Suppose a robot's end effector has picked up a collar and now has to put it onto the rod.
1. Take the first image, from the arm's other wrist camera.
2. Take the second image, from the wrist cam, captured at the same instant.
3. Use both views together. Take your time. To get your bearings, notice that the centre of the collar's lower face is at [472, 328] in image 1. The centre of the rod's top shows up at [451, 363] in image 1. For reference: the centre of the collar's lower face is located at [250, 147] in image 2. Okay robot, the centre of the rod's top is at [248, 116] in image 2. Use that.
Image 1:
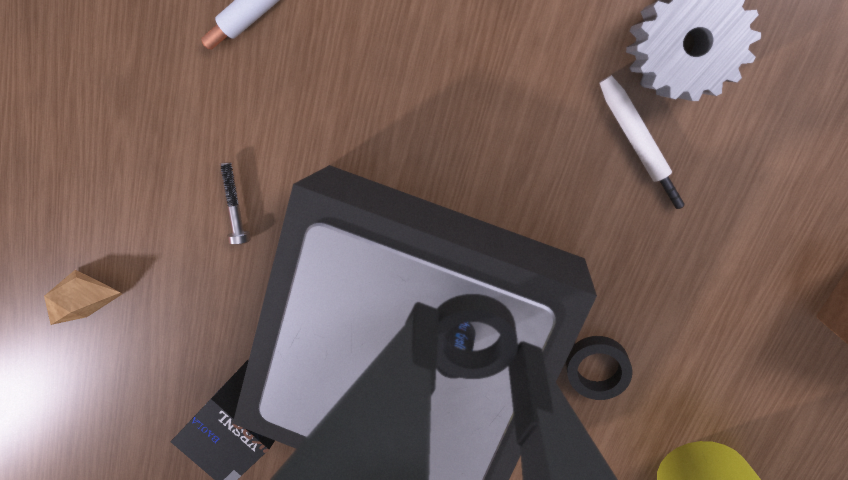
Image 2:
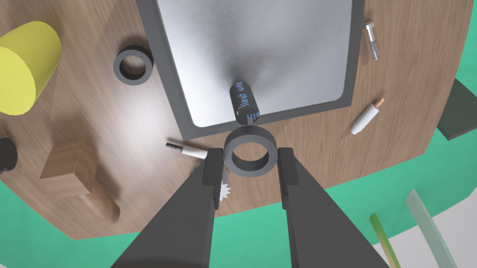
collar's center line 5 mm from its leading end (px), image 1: [472, 339]
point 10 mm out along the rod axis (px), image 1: [447, 380]
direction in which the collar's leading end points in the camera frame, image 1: [0.05, -0.50, 0.86]
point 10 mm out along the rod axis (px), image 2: [252, 130]
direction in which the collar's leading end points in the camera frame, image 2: [0.03, -0.56, 0.83]
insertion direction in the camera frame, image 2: [-0.16, -0.67, 0.72]
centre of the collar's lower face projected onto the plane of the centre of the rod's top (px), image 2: [248, 141]
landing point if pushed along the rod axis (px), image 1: [473, 322]
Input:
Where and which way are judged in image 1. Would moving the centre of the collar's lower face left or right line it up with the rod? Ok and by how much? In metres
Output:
left, 0.0038 m
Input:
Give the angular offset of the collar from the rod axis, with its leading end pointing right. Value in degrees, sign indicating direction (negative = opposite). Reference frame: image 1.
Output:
-8.3
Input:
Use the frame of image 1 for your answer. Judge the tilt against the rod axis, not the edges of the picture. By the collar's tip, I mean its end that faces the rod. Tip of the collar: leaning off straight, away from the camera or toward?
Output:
Toward
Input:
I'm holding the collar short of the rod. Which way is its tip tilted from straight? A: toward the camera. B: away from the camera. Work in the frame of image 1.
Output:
A
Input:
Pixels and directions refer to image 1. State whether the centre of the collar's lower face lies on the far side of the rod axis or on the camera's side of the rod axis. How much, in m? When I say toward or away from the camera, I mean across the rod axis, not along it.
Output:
camera's side, 0.0157 m
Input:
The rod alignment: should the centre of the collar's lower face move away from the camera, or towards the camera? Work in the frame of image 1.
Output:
away
